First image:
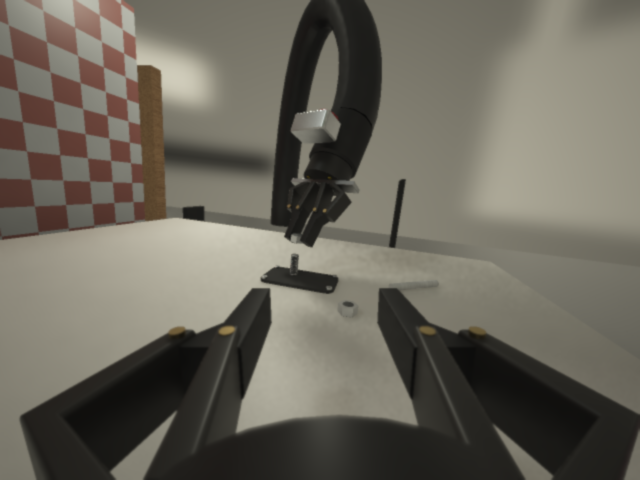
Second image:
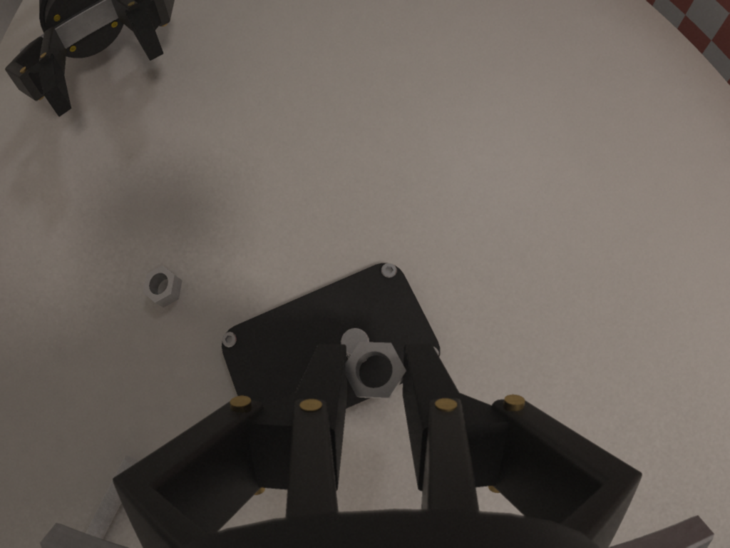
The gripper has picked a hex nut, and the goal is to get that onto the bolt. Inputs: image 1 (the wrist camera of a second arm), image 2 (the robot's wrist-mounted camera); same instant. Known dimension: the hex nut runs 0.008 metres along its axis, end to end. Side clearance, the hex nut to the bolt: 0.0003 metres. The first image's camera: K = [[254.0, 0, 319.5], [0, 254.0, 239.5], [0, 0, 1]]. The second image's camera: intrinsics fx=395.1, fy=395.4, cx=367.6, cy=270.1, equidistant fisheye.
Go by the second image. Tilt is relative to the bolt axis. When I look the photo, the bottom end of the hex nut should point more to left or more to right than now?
left
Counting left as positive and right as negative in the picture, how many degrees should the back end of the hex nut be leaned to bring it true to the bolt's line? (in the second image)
-4°
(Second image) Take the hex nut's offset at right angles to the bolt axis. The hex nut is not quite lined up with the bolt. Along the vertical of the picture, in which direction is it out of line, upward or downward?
Downward
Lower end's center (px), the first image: [297, 241]
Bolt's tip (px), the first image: [295, 254]
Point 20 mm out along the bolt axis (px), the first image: [296, 238]
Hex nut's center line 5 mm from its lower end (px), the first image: [298, 237]
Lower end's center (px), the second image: [376, 372]
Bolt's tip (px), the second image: [354, 341]
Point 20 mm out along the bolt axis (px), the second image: [351, 329]
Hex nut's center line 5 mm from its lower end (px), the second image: [374, 370]
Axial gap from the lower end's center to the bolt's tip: 12.7 mm
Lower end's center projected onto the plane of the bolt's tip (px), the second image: [376, 375]
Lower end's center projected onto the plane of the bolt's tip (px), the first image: [297, 251]
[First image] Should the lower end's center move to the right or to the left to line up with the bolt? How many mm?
2.3 mm left
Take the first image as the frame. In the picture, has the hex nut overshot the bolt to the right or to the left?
It has overshot to the right.
